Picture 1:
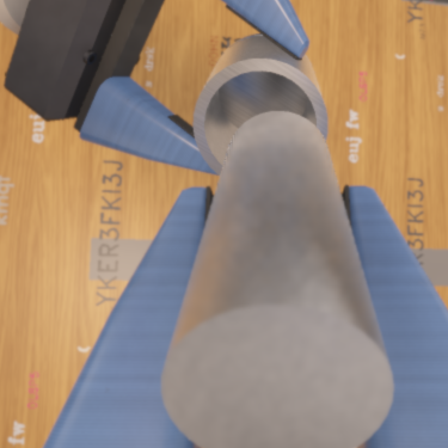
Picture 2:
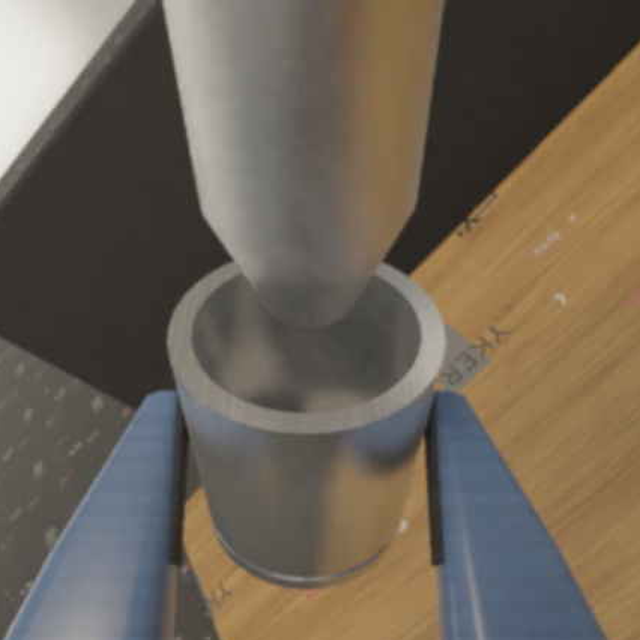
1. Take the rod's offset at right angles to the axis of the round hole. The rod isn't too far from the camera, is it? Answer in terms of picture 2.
Yes, it is.
